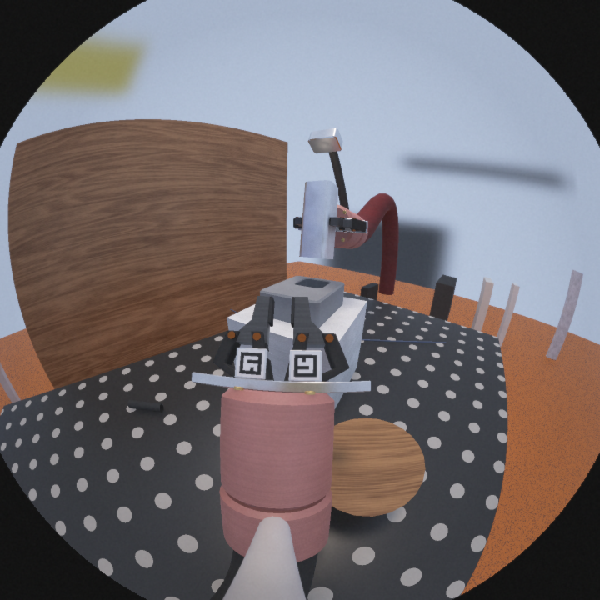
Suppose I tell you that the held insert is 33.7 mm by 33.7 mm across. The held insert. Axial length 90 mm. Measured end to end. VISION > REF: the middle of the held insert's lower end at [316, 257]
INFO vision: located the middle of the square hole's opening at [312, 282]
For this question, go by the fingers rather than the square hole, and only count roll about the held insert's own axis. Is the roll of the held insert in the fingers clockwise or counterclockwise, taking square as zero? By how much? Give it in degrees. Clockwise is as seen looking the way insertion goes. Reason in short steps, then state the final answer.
Across its tip, its midline runs from [304, 256] to [329, 259]
Square in the fingers, that would run from [304, 256] to [329, 259]
So it's rolled about 0°
Final answer: 0°

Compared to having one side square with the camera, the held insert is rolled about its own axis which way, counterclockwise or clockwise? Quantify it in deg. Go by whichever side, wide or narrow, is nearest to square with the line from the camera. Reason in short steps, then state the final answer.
Across its tip, its midline runs from [304, 256] to [329, 259]
Square to the camera, that would run from [302, 256] to [330, 259]
So it's rolled about 24° clockwise
Final answer: 24° clockwise

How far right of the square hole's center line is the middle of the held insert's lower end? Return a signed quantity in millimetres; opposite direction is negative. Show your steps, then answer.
Tip at [316, 257], square hole at [312, 282]
Gap along the axis ≈ 30.8 mm
Pushed straight in, it lands at [315, 282]
Its miss has a component of 3.0 px right
Scale that way ≈ 0.82 px/mm
Offset = 3.0 / 0.82 = 3.7 mm
Final answer: 3.7

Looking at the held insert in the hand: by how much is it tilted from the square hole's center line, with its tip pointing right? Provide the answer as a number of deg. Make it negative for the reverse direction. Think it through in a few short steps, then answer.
Tip at [316, 257]
50 mm back along its center line: [319, 216]
If it were straight, that would be at [317, 215]
The difference has a component of 2.4 px right
At about 0.85 px/mm, that's 2.4 / 0.85 = 2.8 mm
Its back end leans asin(2.8 / 50) = 3° that way, so its tip points left
Final answer: -3

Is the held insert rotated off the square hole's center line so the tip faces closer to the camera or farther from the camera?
closer

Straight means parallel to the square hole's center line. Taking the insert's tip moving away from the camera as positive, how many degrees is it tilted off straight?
-7°

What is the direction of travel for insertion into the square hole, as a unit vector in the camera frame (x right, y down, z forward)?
[-0.01, 0.94, 0.34]

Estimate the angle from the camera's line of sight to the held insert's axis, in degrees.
89

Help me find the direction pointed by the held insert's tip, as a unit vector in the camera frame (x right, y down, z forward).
[-0.08, 0.97, 0.22]

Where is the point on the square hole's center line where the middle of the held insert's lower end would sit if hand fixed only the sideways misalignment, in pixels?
[313, 257]
